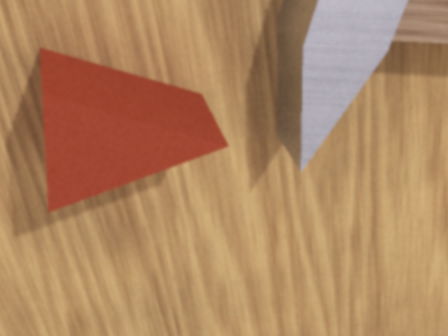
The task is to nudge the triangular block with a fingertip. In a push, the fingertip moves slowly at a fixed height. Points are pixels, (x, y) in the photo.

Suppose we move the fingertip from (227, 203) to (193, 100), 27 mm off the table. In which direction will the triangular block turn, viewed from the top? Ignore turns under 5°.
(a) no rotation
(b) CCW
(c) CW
b
